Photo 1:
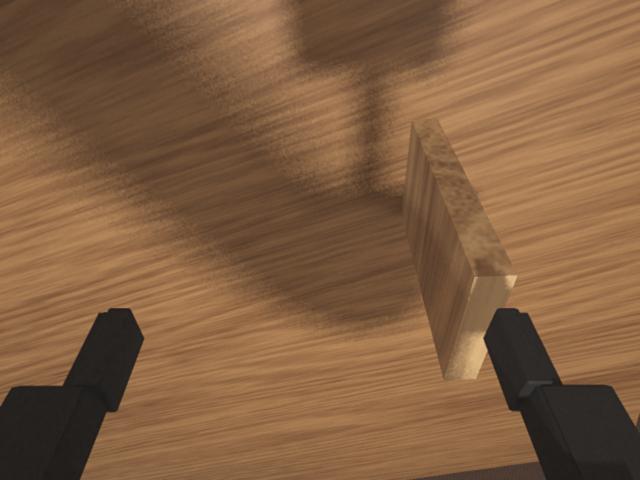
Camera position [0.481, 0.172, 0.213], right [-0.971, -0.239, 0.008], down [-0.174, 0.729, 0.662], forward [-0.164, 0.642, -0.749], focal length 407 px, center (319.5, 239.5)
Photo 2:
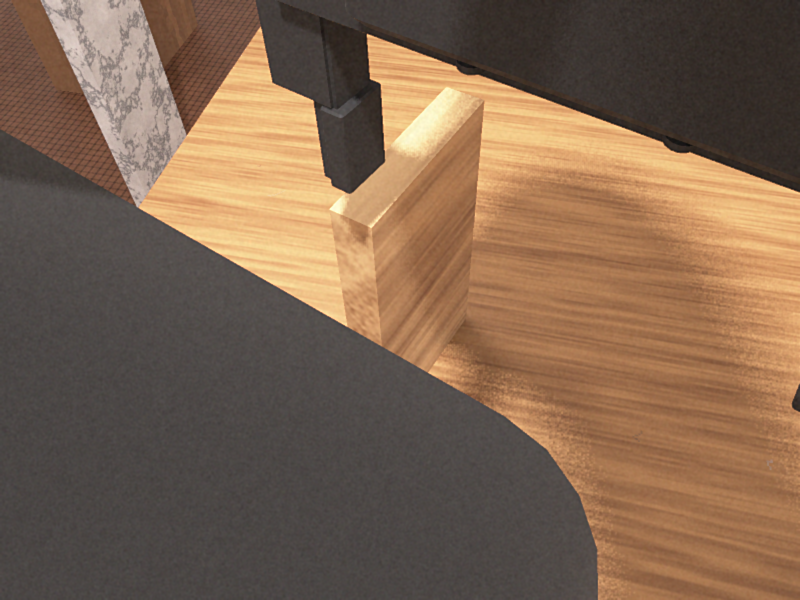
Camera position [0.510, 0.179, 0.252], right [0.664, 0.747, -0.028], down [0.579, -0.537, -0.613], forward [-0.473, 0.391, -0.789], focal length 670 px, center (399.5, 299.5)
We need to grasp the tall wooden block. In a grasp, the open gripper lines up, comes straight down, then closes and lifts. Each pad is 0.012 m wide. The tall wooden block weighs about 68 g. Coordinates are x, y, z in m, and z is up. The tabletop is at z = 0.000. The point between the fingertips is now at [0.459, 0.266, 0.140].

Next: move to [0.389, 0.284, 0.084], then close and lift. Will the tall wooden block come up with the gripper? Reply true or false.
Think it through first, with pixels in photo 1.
Open fingertips: [343, 268] and [568, 268]
Their height above the table: 0.084 m
Way in: clear.
The fingers overlap it by 0.035 m from their tips.
Width at the pads: 0.014 m
Once gripped, the pads press on it head-on.
Weight: about 68 g
Center of mass: [440, 234], 0.001 m horizontally from the middle of where it's gripped
The pads can hold that.
Answer: true
